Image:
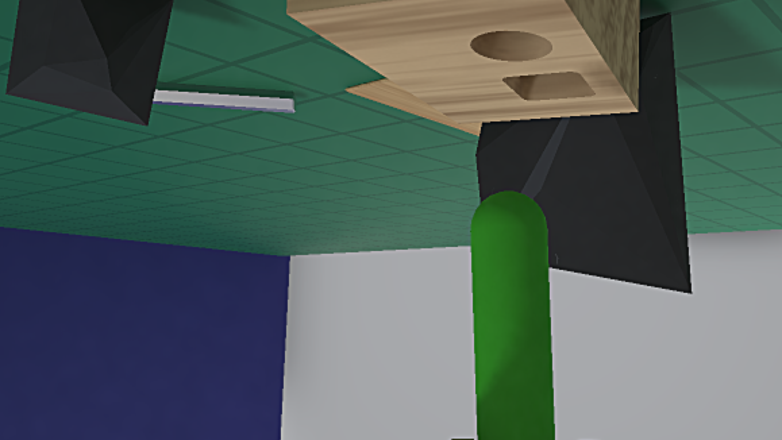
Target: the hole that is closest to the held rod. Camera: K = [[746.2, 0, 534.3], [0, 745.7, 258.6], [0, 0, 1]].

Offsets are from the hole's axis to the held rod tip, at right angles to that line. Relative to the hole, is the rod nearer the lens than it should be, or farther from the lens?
Nearer
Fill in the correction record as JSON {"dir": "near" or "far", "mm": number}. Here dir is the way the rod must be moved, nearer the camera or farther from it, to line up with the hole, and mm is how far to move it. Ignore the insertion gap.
{"dir": "far", "mm": 1.2}
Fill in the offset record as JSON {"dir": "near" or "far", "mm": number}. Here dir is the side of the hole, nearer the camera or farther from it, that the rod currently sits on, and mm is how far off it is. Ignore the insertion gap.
{"dir": "near", "mm": 1.2}
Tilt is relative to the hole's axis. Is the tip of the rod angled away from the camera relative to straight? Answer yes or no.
no
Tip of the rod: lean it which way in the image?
Right
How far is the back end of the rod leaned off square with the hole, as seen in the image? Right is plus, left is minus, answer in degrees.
4°
